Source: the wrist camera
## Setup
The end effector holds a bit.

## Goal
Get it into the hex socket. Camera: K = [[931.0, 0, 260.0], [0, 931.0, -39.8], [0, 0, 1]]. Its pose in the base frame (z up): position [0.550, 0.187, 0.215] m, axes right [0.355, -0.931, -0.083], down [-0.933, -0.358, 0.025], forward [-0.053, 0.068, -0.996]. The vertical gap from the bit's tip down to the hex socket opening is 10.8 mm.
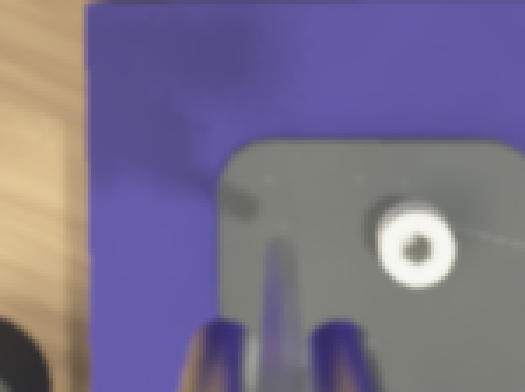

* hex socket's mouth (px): [417, 249]
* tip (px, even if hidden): [280, 251]
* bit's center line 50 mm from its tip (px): [281, 352]
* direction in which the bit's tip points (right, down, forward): [0.02, 0.02, 1.00]
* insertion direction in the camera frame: [0.08, -0.02, 1.00]
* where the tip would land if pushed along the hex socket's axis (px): [283, 233]
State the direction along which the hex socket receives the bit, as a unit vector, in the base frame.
[0.00, 0.00, -1.00]
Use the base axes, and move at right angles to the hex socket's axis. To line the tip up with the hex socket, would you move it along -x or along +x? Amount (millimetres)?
+x, 7.3 mm
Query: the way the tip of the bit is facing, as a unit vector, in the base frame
[-0.07, 0.04, -1.00]
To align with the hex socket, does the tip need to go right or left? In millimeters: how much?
right, 27.1 mm
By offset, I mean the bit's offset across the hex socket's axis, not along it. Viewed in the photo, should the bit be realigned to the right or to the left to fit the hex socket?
Right
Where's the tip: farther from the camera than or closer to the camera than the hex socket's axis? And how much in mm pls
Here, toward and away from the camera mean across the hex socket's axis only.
closer, 3.7 mm
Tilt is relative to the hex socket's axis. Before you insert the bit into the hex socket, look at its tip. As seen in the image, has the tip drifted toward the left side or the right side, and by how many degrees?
The left side, 4 degrees
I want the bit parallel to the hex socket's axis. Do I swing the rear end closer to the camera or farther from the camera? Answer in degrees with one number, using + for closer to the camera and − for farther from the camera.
-3
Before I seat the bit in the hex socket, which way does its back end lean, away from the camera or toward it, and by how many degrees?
Toward the camera, by 3 degrees.
